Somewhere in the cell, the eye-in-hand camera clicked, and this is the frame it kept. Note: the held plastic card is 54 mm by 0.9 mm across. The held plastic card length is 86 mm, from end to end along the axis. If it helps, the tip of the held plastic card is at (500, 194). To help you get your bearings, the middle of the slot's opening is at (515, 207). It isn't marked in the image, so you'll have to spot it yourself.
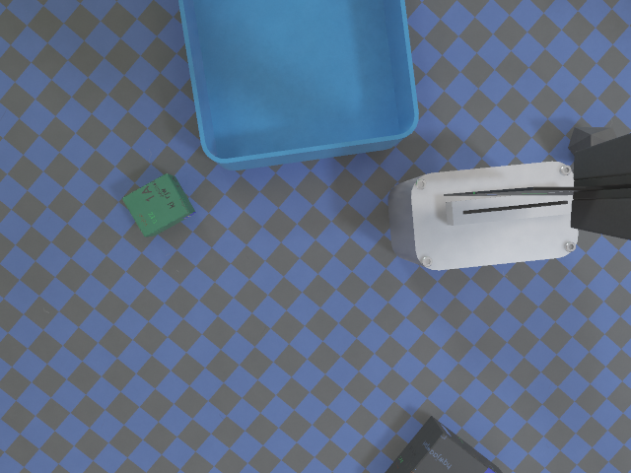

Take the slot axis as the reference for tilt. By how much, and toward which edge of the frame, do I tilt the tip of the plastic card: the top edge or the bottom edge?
1.8° toward the bottom edge
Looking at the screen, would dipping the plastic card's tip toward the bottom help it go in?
Yes
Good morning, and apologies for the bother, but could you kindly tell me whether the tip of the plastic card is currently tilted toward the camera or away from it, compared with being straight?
Away
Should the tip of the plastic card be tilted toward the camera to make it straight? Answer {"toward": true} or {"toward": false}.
{"toward": true}
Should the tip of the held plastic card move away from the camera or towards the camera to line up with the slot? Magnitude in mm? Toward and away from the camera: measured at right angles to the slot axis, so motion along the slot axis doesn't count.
12.8 mm away
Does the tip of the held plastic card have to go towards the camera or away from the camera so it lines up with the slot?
away
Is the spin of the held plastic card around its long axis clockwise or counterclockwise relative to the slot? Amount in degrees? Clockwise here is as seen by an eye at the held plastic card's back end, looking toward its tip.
5.6° clockwise
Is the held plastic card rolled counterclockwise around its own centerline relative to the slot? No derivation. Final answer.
no
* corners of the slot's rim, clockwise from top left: (463, 210), (566, 200), (566, 204), (463, 214)
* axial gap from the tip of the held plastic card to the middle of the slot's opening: 9.5 mm
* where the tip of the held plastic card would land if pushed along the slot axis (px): (490, 196)
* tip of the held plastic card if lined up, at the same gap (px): (526, 206)
